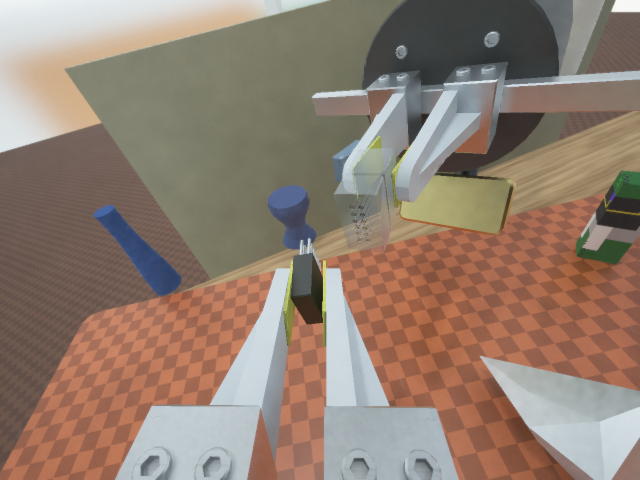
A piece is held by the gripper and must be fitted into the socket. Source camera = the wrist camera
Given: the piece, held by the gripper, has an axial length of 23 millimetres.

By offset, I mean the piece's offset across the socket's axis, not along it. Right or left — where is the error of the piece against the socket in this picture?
Left
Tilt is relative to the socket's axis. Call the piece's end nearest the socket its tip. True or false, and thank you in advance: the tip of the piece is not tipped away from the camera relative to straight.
False
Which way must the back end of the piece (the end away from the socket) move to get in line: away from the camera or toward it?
Away from the camera
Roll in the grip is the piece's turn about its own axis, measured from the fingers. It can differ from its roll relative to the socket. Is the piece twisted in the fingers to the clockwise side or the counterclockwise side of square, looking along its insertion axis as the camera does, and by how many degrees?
the counterclockwise side, 14 degrees
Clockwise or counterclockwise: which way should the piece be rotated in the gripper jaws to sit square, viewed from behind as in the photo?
Clockwise
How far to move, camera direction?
21.4 mm toward the camera.
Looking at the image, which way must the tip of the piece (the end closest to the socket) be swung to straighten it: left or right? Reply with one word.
right
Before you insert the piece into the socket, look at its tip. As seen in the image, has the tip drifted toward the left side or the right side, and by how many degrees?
The left side, 19 degrees
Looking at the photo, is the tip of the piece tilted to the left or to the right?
To the left.
